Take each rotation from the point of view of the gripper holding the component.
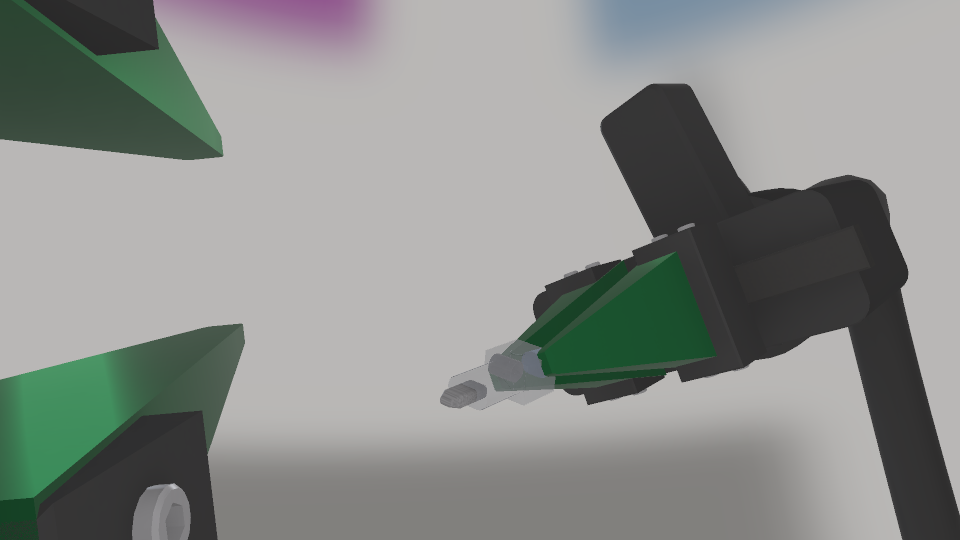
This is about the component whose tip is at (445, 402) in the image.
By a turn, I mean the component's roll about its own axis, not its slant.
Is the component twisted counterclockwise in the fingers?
yes

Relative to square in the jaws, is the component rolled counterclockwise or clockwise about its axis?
counterclockwise
